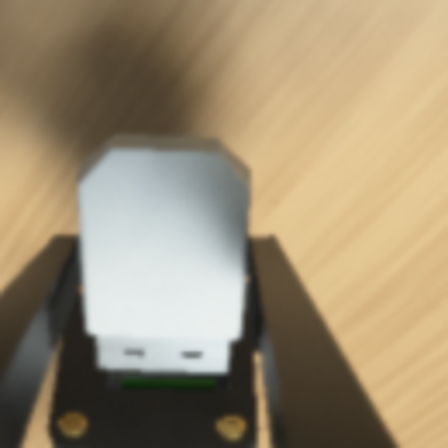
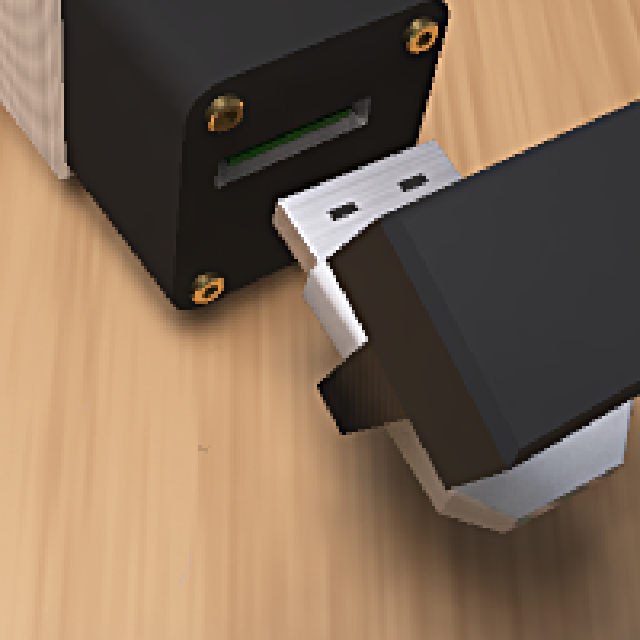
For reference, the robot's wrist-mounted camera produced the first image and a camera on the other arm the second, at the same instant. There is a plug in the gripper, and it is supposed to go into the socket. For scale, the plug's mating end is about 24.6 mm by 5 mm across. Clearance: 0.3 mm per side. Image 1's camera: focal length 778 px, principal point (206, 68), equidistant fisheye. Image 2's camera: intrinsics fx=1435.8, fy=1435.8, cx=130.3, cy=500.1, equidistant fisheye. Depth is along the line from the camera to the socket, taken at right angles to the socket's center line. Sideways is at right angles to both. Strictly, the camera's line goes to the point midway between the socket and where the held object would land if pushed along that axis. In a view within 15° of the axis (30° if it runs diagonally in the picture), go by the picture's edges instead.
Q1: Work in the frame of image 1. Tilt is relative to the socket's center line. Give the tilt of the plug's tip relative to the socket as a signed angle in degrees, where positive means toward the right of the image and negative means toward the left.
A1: -3°

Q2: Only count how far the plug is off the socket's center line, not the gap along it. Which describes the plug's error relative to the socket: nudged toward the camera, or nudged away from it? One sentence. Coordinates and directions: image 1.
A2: It's nudged toward the camera.

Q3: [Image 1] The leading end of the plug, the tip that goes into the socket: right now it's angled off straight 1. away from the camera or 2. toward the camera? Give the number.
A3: 2

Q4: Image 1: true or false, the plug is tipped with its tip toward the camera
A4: true
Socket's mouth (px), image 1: (168, 379)
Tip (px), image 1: (163, 362)
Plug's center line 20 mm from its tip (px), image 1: (163, 284)
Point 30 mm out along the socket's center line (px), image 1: (162, 285)
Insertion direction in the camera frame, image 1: [0.00, 0.85, 0.53]
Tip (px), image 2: (354, 178)
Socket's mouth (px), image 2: (295, 141)
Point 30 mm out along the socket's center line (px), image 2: (428, 297)
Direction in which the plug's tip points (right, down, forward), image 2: [-0.47, -0.84, 0.28]
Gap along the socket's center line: 12 mm
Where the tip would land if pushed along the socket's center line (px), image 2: (301, 118)
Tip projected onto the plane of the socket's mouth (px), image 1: (165, 396)

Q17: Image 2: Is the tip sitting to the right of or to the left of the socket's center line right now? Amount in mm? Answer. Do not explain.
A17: 3 mm right

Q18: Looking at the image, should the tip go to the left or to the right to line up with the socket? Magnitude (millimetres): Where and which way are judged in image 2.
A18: 3 mm left
